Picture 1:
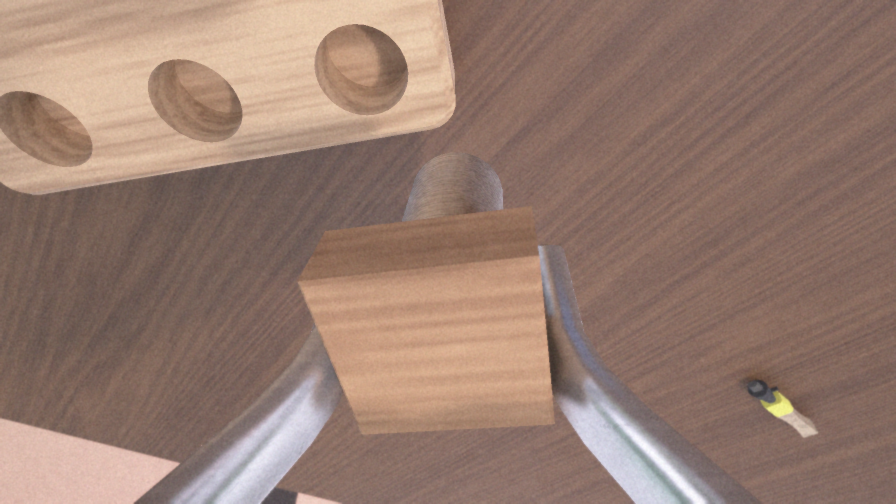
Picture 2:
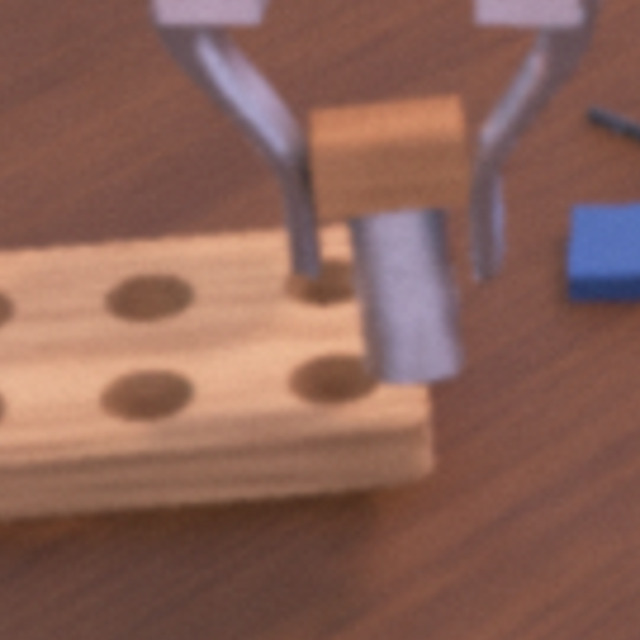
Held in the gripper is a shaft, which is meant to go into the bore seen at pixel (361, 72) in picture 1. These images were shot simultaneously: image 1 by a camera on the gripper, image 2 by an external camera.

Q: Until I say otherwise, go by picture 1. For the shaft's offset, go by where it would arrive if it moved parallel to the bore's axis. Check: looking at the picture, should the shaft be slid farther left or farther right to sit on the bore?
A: Farther left
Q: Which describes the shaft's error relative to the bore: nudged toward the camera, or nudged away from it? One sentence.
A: It's nudged away from the camera.
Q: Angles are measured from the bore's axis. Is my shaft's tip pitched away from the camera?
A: Yes.
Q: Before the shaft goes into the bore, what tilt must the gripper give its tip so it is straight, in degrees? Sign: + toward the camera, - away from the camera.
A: +10°
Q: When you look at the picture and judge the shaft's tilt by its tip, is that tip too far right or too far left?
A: The tip is too far right.
